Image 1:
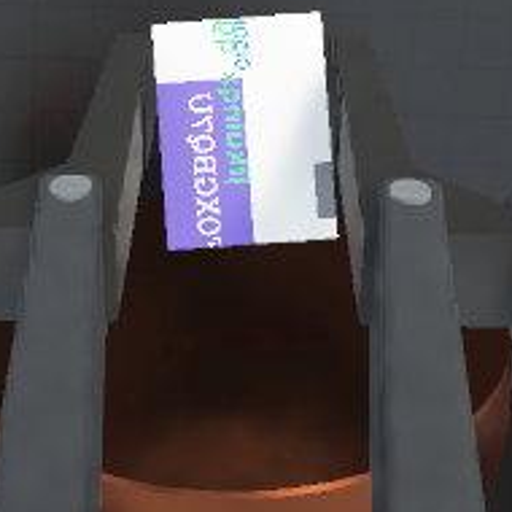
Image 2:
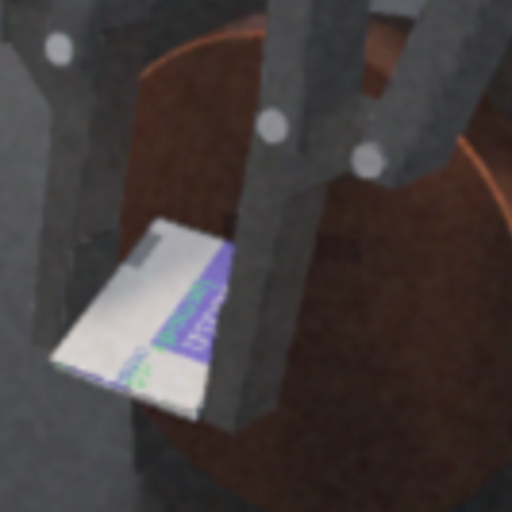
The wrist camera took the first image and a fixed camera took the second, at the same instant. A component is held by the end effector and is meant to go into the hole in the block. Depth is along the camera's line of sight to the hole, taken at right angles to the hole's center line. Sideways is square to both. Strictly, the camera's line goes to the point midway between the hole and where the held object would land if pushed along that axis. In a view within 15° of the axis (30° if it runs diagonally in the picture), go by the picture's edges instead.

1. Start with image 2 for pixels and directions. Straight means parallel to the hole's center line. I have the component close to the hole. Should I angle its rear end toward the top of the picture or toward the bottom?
Top
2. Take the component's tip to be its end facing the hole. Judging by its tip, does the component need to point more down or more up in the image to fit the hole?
down
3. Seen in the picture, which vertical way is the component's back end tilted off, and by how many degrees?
Down, 17°
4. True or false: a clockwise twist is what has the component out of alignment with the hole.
True
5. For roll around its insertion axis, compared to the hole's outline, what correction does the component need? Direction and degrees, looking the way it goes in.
Counterclockwise 9°
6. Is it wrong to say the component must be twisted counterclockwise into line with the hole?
No
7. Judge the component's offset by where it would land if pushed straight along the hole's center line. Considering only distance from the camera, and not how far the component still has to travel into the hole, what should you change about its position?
Move it farther from the camera
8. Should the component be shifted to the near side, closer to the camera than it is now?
No
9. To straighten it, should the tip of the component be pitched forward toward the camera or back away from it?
The tip should be pitched back away from the camera.
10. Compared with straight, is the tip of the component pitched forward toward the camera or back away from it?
The tip is pitched forward toward the camera.
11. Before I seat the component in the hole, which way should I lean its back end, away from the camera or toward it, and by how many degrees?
Toward the camera, by 12 degrees.
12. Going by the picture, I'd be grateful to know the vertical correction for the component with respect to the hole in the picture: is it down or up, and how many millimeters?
Down, 4.3 mm
